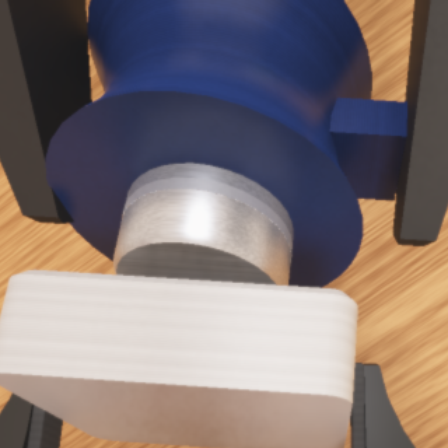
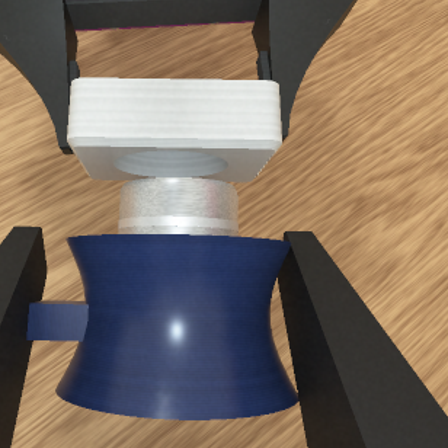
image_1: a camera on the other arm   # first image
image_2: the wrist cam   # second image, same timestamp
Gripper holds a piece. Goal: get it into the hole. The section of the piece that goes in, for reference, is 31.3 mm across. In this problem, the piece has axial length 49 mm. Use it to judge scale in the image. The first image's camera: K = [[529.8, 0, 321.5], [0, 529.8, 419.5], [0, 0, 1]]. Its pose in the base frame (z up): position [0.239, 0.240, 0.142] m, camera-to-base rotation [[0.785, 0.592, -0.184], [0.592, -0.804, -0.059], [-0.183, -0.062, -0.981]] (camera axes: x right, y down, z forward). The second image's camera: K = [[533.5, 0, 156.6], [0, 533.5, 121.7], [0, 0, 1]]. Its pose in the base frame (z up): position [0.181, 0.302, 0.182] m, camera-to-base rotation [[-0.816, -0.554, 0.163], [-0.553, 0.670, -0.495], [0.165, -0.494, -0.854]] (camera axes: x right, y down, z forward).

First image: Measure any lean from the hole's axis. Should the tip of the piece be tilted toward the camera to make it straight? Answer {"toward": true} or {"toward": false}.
{"toward": false}
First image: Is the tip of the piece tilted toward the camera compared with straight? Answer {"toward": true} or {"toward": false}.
{"toward": true}
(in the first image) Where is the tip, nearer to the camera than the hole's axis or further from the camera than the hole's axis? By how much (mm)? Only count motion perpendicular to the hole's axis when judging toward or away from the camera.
2.1 mm nearer
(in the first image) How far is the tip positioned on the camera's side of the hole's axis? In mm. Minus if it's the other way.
2.1
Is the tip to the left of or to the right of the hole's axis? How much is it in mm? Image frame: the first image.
2.8 mm left
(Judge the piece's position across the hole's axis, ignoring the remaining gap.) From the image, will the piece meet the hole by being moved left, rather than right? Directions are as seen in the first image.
No
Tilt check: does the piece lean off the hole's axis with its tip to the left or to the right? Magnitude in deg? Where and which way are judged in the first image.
0.8° left
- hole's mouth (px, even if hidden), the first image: [211, 331]
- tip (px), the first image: [201, 292]
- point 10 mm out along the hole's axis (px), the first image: [218, 283]
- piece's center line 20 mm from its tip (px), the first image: [216, 201]
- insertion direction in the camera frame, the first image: [-0.07, 0.96, -0.26]
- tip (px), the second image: [178, 187]
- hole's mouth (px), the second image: [170, 165]
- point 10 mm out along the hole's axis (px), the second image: [170, 201]
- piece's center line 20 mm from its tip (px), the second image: [177, 264]
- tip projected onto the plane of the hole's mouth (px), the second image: [178, 163]
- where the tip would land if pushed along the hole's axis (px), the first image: [196, 324]
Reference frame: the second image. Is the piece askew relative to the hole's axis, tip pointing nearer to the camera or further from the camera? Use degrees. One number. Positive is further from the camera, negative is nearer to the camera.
-2.1
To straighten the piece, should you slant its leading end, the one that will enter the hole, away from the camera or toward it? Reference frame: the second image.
away
